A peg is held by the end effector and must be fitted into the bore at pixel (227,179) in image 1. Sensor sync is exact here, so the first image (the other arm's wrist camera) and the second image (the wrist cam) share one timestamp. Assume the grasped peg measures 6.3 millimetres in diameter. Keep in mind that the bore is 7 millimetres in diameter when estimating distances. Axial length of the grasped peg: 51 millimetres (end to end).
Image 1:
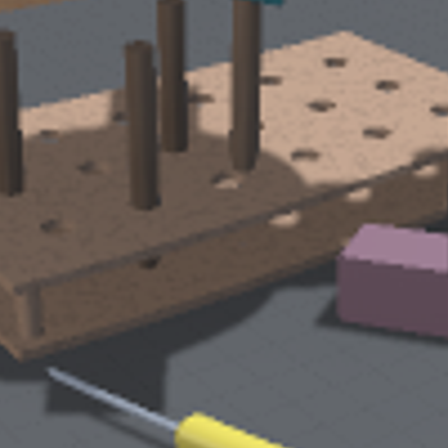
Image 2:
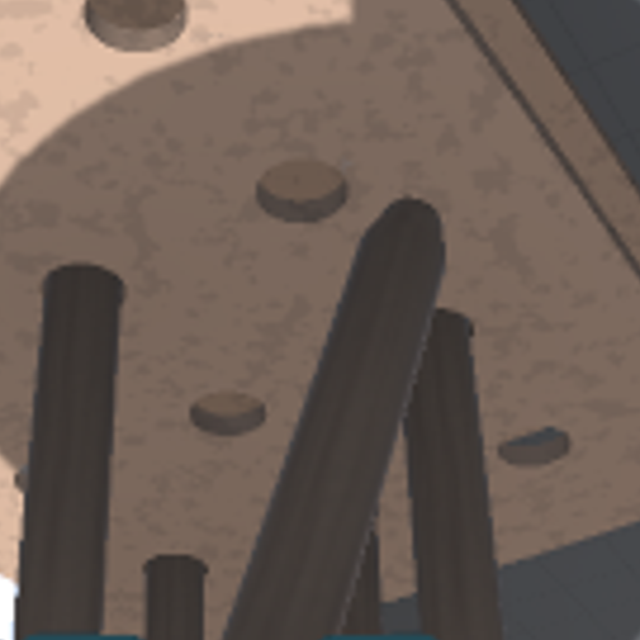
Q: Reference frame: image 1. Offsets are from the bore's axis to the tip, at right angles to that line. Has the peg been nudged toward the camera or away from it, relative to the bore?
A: Toward it

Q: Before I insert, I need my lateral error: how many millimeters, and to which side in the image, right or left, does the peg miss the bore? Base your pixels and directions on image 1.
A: 3.4 mm, right

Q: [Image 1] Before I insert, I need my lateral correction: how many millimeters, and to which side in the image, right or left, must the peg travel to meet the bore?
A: 3.4 mm, left

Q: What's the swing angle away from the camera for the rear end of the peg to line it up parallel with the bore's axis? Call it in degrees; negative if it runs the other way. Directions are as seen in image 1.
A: -17

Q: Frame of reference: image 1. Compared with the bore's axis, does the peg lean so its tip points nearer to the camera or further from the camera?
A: nearer

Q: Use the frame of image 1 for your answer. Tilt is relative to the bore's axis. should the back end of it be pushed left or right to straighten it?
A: left
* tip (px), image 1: (243, 170)
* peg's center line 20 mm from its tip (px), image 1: (245, 78)
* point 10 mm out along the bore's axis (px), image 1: (226, 138)
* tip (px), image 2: (413, 219)
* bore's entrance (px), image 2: (302, 192)
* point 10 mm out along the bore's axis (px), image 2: (306, 294)
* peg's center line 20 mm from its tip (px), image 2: (345, 435)
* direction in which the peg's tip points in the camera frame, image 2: [0.29, -0.71, 0.64]
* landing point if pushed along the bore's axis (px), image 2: (407, 161)
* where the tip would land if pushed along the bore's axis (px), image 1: (244, 194)
